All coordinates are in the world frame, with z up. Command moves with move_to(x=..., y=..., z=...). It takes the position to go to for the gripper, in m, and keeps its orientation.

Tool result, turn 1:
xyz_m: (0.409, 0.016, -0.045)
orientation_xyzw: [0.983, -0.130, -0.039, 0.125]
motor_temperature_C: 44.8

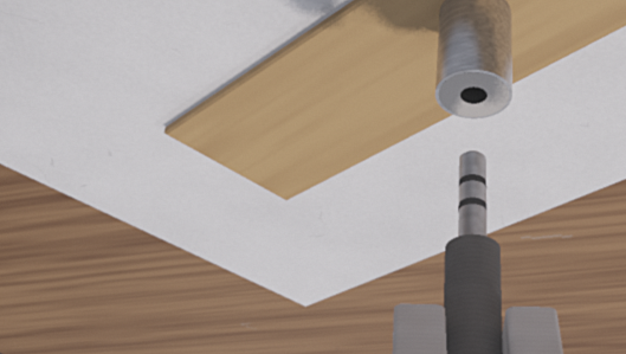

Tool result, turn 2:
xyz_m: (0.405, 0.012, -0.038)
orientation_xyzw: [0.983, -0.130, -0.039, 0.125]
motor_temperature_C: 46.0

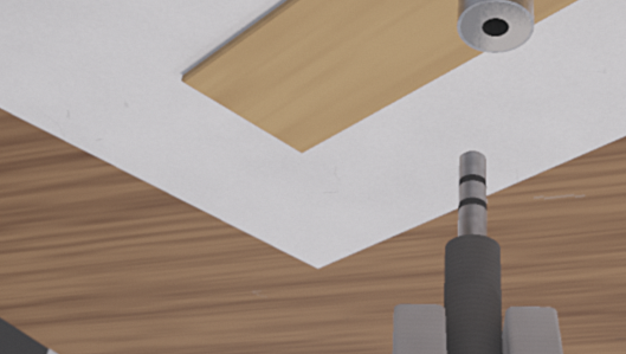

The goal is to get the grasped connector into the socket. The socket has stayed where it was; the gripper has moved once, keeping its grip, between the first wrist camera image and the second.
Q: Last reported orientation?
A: [0.983, -0.130, -0.039, 0.125]
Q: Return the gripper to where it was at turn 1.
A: move_to(x=0.409, y=0.016, z=-0.045)
